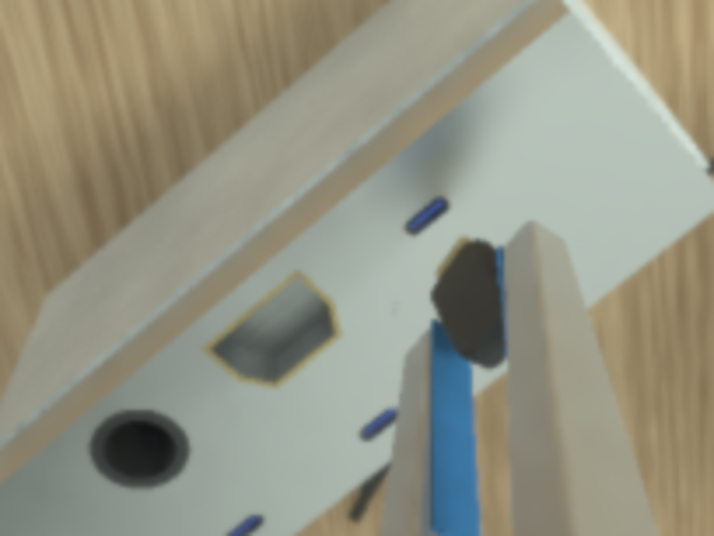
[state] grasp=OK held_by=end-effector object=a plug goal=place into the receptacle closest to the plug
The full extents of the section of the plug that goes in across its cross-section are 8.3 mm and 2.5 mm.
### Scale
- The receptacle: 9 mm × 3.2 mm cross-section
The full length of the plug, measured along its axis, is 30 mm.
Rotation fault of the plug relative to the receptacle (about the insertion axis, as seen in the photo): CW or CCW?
CCW
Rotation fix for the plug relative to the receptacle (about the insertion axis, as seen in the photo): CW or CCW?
CW
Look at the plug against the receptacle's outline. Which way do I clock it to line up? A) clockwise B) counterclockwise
A
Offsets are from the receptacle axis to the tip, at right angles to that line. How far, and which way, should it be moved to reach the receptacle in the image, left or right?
2.9 mm left
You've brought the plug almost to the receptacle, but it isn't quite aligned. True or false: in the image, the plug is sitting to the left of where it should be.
False
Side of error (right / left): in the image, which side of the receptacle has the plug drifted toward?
Right
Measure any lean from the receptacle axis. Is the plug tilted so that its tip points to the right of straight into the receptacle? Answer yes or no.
no
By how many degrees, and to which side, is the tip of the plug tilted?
8° to the left
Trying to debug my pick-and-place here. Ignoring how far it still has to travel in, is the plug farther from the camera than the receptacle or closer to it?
Farther
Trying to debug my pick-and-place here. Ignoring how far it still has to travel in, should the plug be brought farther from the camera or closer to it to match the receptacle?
Closer
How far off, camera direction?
2.1 mm too far from the camera.
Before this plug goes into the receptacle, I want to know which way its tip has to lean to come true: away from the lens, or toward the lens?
Toward the lens
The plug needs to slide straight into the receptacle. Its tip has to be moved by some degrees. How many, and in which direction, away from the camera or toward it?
5 degrees, toward the camera.
